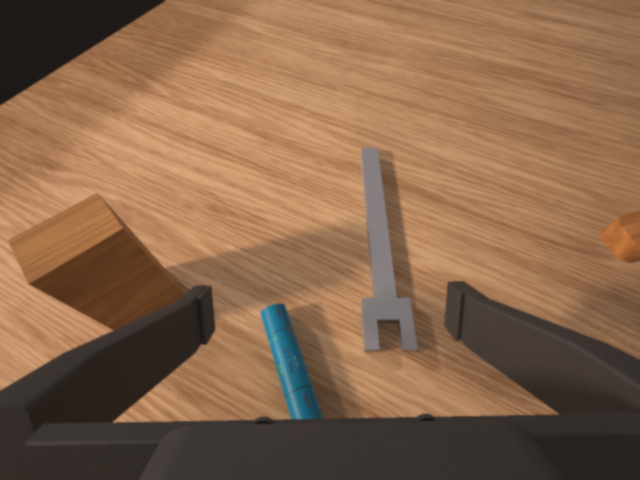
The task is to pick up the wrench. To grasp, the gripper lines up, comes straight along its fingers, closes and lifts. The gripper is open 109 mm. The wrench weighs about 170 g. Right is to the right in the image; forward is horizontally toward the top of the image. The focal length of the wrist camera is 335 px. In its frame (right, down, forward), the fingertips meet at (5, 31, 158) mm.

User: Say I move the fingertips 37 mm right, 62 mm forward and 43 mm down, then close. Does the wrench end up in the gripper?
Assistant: Yes

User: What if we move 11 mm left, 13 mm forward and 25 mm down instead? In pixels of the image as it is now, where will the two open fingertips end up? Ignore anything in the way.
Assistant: (210, 300) and (407, 297)

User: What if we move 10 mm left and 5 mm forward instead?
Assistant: (194, 297) and (421, 293)

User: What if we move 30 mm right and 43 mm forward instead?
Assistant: (283, 230) and (485, 226)

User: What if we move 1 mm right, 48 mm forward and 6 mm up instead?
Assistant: (228, 216) and (433, 213)

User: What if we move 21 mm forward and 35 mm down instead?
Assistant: (236, 295) and (419, 292)

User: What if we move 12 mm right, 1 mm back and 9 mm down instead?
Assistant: (242, 314) and (463, 311)

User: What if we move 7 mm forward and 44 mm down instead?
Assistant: (236, 321) and (419, 318)
